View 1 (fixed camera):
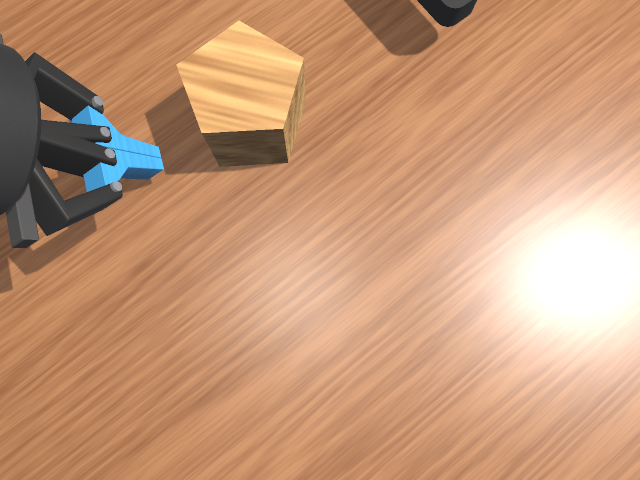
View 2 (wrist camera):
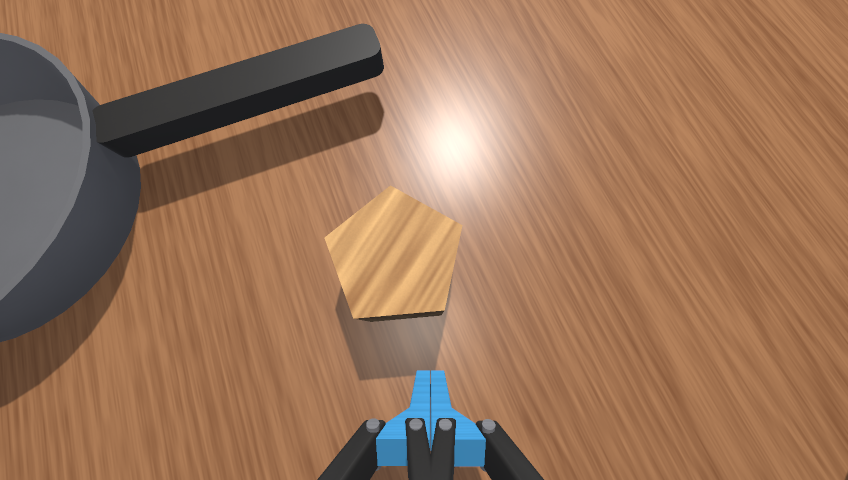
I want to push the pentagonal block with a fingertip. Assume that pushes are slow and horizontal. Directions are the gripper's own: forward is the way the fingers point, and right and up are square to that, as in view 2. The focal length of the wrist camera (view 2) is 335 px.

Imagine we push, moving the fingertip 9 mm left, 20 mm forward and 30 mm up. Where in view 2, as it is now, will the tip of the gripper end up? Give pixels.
[411, 299]

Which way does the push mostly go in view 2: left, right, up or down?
up

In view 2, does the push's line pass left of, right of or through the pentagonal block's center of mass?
Through it

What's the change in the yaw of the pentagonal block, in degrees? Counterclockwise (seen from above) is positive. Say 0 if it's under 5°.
0

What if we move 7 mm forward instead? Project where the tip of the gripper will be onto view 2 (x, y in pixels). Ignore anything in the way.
[430, 371]

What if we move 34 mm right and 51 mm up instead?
[517, 277]
